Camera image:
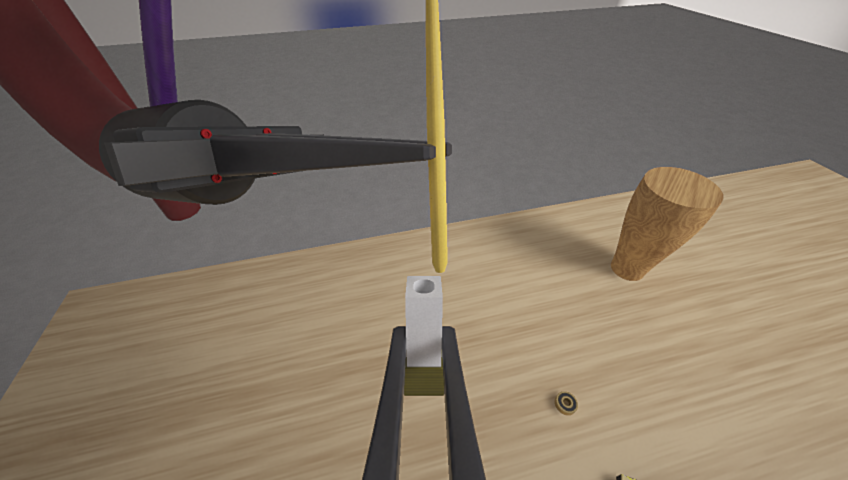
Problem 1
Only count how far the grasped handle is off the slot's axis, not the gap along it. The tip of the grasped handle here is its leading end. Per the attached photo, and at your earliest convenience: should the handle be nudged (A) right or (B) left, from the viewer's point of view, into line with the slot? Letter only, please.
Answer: B

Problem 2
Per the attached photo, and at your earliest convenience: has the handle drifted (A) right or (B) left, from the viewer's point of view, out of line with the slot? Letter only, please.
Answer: A

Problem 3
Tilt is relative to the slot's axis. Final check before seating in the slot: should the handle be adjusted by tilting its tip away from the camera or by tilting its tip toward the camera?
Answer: It should be adjusted by tilting its tip 4° away from the camera.

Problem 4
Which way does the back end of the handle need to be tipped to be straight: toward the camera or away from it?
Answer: The back end needs to be tipped toward the camera.

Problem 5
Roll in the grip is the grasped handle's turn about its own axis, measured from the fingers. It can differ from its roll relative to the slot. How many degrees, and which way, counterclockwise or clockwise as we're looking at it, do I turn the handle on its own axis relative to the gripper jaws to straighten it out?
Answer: 26 degrees clockwise

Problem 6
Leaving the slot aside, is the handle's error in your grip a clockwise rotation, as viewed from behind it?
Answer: No

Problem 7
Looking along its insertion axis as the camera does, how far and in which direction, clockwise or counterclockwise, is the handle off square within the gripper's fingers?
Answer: It's 26° counterclockwise off square in the fingers.

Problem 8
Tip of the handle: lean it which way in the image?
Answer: Left

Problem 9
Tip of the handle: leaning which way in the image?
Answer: Right

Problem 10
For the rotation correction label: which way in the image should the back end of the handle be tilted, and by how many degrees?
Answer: Right, 3°
